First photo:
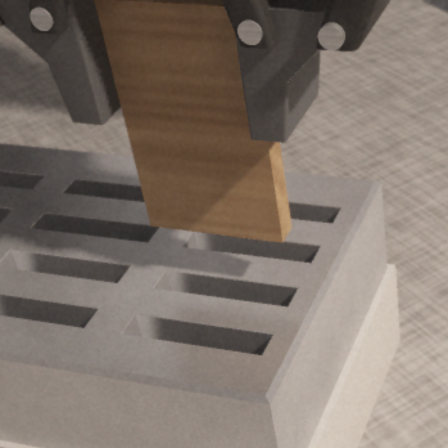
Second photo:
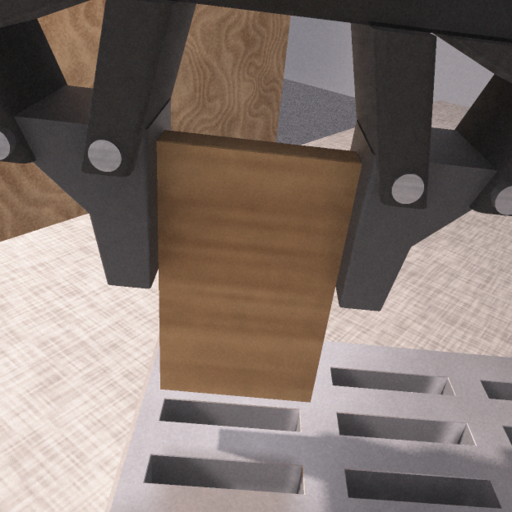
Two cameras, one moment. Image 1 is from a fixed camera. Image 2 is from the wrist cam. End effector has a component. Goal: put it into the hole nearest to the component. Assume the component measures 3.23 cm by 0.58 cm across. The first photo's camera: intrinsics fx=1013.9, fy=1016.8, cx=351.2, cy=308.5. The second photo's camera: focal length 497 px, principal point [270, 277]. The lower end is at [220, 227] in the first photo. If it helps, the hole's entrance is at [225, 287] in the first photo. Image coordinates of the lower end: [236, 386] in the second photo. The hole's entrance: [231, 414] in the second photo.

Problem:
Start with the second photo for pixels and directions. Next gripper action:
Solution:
Shift the component 1 mm to the left and 4 mm further from the camera. Then slide it straight in.
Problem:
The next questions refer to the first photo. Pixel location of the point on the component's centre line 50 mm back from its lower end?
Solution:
[179, 16]
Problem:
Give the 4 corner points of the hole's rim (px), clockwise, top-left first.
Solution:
[166, 270], [297, 287], [287, 306], [153, 287]
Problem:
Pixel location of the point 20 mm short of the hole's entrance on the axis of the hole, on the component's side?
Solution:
[210, 216]
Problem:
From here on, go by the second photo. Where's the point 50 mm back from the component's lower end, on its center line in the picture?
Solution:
[258, 169]
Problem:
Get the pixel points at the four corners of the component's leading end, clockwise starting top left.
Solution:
[165, 371], [308, 383], [310, 403], [160, 390]
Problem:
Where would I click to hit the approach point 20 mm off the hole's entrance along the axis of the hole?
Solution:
[237, 352]
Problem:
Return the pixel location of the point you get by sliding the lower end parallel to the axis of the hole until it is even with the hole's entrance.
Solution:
[232, 429]
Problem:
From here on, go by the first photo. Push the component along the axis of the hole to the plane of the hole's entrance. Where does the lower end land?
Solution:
[230, 275]
